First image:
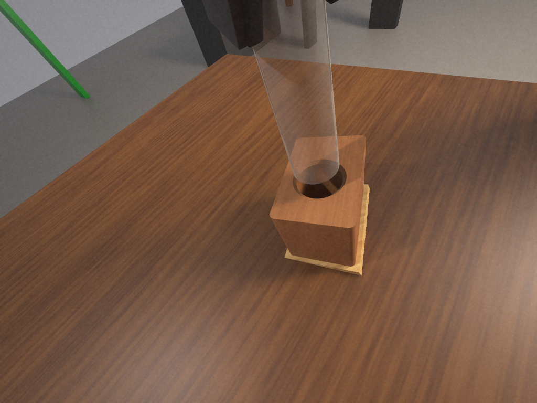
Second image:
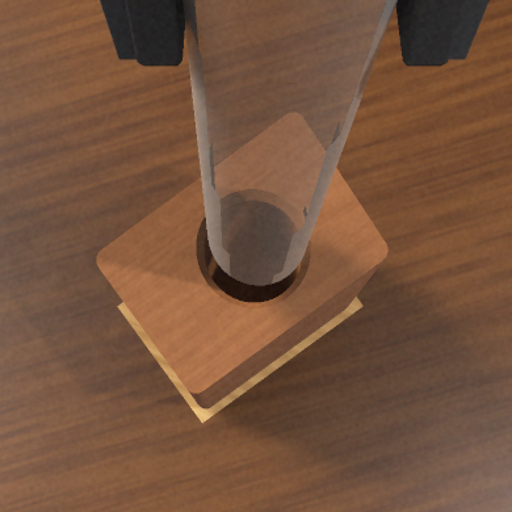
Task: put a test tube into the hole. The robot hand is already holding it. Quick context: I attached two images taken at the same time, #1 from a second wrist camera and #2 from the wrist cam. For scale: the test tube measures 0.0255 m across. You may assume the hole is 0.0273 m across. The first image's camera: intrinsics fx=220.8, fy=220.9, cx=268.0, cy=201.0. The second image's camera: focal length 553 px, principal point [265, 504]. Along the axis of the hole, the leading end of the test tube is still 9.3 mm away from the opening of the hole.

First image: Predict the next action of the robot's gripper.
It's lined up and straight, so push it straight in.
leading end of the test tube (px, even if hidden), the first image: [315, 167]
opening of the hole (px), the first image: [318, 178]
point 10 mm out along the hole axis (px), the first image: [316, 166]
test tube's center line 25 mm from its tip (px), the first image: [308, 131]
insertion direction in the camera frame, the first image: [0.30, 0.58, 0.76]
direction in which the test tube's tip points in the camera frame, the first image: [0.30, 0.58, 0.76]
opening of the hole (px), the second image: [253, 249]
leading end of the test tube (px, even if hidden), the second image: [257, 235]
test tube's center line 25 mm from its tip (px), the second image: [263, 188]
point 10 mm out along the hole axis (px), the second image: [255, 234]
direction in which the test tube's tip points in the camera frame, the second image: [-0.06, -0.09, 0.99]
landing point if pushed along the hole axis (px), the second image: [256, 248]
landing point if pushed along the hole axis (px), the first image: [317, 178]
